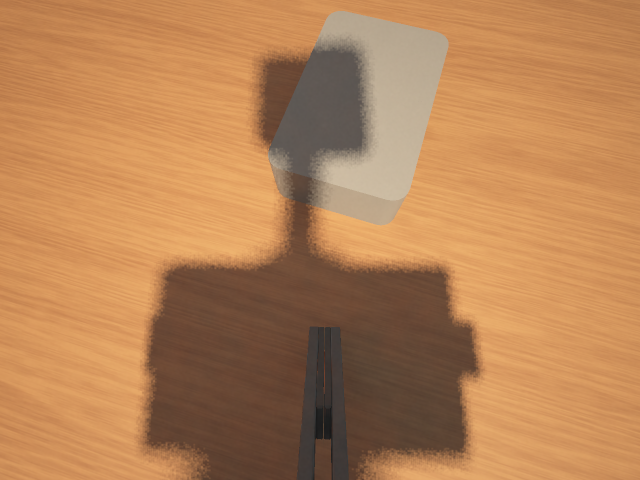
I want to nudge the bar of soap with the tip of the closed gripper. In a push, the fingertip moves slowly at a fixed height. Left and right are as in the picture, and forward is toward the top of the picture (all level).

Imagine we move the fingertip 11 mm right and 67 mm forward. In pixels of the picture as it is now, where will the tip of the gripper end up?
(349, 184)

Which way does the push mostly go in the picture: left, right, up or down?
up

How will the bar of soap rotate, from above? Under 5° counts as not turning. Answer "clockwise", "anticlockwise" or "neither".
neither

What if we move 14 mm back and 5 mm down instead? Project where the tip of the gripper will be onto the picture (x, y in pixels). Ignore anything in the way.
(324, 379)
